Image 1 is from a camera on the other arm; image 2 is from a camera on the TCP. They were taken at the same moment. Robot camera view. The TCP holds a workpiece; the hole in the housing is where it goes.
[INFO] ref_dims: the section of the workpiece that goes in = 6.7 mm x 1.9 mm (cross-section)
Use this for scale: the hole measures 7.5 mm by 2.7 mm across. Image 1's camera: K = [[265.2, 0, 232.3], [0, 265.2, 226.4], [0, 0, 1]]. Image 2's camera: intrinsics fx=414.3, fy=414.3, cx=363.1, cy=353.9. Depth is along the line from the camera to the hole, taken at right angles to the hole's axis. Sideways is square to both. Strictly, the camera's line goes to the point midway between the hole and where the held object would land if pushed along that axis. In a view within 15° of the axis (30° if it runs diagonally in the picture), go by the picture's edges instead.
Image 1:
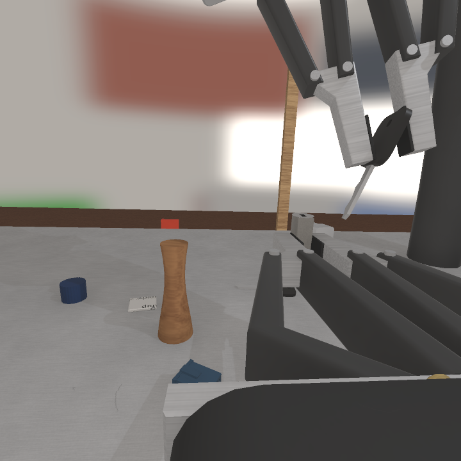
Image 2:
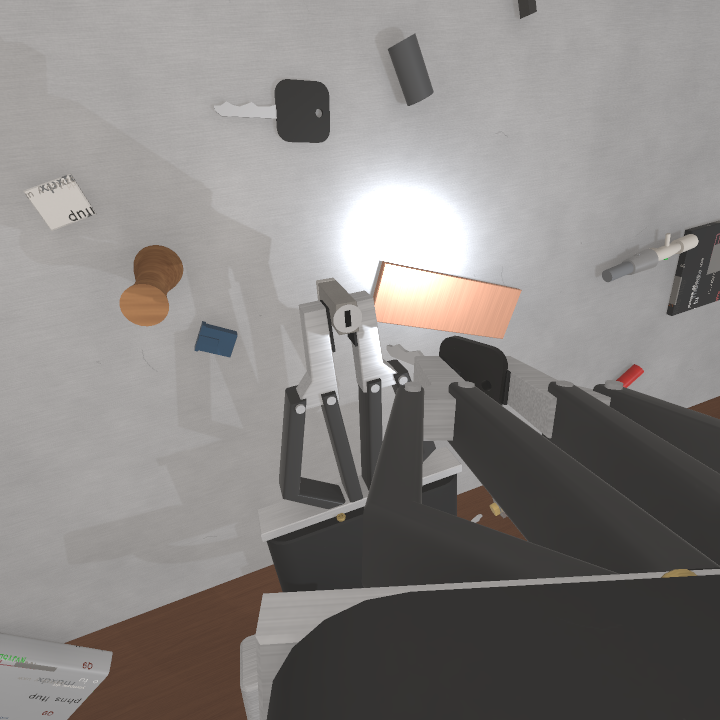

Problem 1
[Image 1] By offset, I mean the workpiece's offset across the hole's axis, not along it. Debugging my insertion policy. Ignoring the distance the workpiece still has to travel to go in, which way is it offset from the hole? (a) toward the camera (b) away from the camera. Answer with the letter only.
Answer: a
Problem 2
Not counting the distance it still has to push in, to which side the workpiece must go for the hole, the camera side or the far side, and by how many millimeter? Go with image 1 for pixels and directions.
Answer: To the far side, 9 mm.
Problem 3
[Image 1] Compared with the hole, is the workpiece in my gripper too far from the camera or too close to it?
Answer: It's too close to the camera.
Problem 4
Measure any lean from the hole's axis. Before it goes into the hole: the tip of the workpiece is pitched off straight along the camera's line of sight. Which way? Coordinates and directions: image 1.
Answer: Toward the lens
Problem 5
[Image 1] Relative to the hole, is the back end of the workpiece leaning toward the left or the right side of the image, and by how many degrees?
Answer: Toward the right side, 18 degrees
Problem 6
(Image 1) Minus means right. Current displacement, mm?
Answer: -22 mm
